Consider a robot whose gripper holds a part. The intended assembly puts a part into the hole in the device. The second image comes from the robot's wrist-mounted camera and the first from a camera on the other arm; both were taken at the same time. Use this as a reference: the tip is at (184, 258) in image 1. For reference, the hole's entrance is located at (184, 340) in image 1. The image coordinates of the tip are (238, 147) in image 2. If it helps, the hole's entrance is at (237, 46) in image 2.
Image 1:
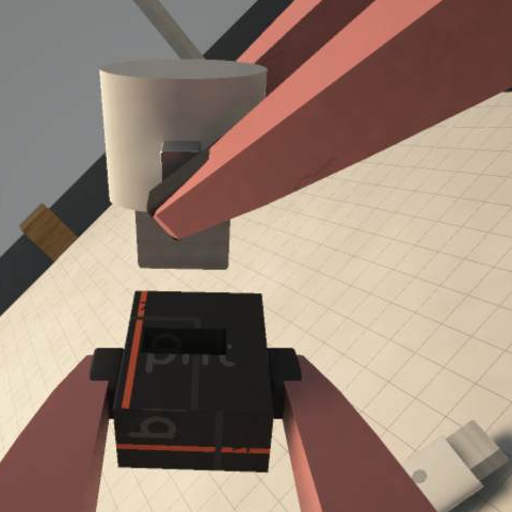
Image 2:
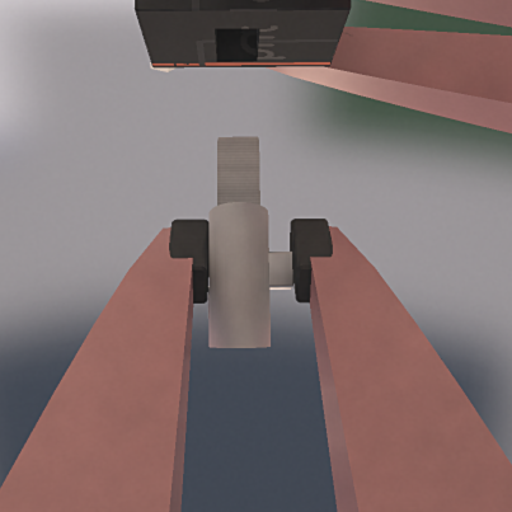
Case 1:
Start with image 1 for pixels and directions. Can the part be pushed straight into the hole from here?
Yes. It's lined up and straight, so guide it straight in.

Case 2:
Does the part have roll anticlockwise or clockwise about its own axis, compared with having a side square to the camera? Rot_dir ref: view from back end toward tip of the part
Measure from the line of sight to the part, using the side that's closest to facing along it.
Clockwise
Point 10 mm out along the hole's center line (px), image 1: (184, 303)
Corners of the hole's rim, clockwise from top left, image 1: (144, 327), (226, 329), (227, 355), (140, 353)
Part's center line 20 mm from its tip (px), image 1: (183, 163)
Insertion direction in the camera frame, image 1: [0.01, 0.83, 0.55]
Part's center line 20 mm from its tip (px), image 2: (239, 252)
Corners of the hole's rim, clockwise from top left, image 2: (214, 28), (260, 28), (257, 61), (216, 62)
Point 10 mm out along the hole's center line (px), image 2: (237, 94)
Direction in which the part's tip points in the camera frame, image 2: [-0.01, -0.97, 0.26]
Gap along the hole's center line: 20.7 mm
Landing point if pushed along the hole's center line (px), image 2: (237, 46)
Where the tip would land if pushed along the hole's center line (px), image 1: (184, 340)
